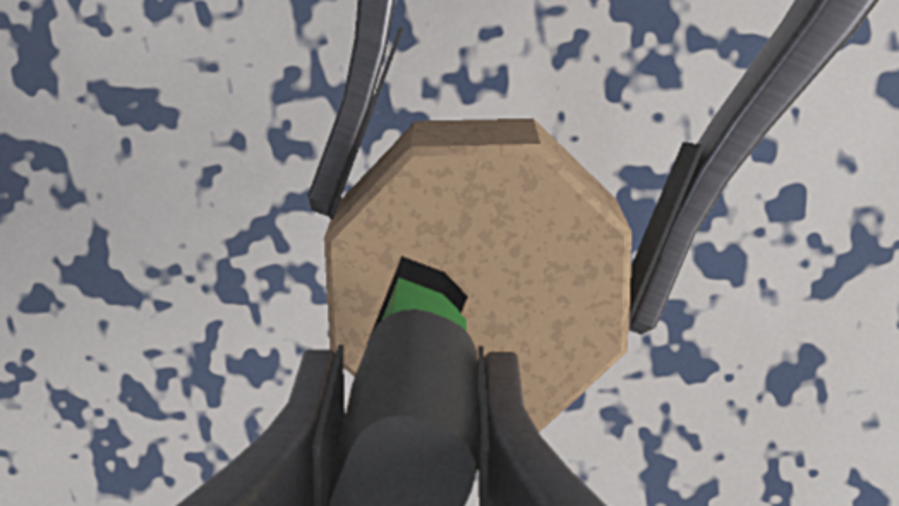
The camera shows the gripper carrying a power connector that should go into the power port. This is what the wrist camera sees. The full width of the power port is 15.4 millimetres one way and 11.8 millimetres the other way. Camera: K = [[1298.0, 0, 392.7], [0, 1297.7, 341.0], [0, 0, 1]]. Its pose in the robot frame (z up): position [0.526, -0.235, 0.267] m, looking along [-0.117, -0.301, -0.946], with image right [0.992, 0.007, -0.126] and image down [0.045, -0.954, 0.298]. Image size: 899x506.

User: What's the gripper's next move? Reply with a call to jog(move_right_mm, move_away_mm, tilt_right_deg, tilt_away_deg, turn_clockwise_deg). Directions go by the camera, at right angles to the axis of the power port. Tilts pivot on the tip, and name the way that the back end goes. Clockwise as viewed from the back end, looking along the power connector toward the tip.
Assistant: jog(0.1, 0.0, 0, 0, 0)
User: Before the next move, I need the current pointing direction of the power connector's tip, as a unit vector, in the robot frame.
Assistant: [-0.08, 0.04, -1.00]
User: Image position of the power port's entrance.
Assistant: (419, 314)
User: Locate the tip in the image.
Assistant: (417, 336)
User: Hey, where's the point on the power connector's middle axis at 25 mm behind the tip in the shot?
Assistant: (410, 402)
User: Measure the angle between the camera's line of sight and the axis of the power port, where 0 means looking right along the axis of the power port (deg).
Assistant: 18.9
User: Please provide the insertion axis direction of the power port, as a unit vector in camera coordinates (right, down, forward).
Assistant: [0.05, -0.34, 0.94]
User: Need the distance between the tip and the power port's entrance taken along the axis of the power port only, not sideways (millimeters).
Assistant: 10.2
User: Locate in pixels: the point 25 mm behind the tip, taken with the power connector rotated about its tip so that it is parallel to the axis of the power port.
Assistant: (410, 403)
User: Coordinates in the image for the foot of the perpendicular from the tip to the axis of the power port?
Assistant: (417, 336)
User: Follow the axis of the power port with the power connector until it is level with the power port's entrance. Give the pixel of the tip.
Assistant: (419, 313)
